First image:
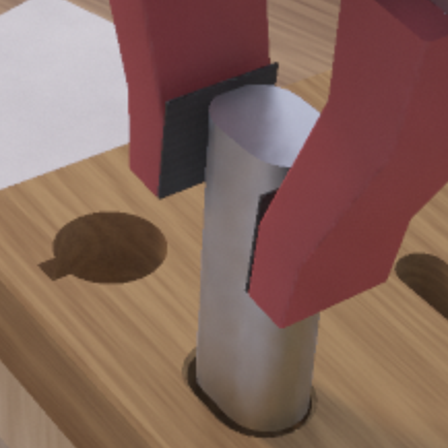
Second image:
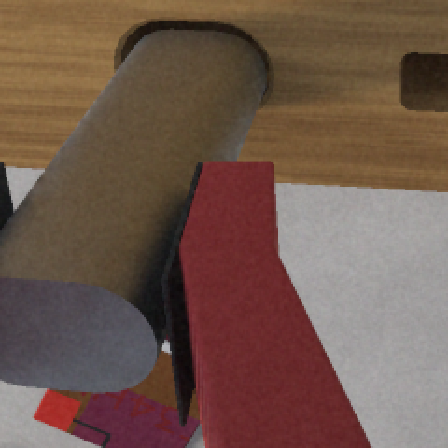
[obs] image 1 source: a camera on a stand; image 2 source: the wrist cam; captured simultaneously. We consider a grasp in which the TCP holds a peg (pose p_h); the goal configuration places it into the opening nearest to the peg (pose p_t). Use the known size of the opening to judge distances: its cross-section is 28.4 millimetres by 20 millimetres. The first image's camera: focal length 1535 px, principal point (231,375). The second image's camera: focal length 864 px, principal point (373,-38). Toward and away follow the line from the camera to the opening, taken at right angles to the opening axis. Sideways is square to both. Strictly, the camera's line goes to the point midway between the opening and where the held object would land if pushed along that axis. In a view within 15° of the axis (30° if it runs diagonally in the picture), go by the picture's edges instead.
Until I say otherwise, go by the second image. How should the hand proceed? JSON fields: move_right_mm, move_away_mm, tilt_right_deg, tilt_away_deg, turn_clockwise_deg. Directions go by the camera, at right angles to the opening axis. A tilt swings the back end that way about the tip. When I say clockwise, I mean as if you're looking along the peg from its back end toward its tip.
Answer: {"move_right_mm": -0.8, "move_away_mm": 0.5, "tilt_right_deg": 0, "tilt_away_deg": 0, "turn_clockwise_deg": 0}
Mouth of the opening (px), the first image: (249,385)
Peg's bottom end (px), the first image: (252,387)
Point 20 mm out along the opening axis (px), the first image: (255,309)
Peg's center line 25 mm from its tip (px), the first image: (260,291)
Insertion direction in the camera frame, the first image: [-0.05, 0.72, 0.69]
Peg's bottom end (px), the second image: (198,72)
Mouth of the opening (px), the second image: (193,71)
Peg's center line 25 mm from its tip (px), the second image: (154,151)
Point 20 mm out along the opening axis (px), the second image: (159,133)
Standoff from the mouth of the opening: 0.2 mm
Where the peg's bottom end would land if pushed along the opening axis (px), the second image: (198,71)
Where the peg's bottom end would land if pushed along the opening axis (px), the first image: (252,387)
